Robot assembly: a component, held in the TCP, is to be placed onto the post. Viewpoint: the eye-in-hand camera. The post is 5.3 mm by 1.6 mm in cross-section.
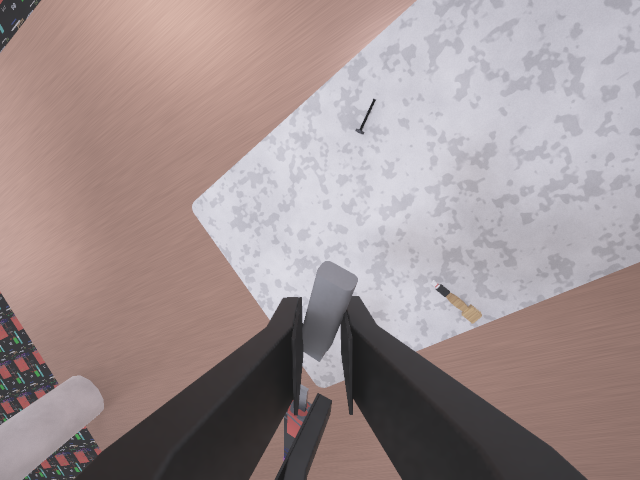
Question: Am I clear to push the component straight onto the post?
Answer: No. Swing the component's tail end 6 degrees left and 2 degrees farther from the camera, pivoting on its leading end. Shift the component 2.5 mm left and 1.8 mm closer to the camera. Then guide it straight on.
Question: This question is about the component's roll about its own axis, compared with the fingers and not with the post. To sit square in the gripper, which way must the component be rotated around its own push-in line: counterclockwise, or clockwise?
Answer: It must be rotated counterclockwise, by 31 degrees.
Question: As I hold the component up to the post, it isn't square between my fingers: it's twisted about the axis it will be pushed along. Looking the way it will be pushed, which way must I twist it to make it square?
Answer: Counterclockwise
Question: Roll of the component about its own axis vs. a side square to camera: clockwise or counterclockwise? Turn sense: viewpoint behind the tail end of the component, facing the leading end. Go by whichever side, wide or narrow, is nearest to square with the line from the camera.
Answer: Clockwise
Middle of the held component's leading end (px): (312, 350)
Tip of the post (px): (302, 387)
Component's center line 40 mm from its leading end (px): (333, 288)
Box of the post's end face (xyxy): [296, 382, 308, 391]
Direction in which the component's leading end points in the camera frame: [-0.16, 0.69, 0.71]
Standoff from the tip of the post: 29.0 mm
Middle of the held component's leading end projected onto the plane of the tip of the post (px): (308, 383)
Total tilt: 6 degrees
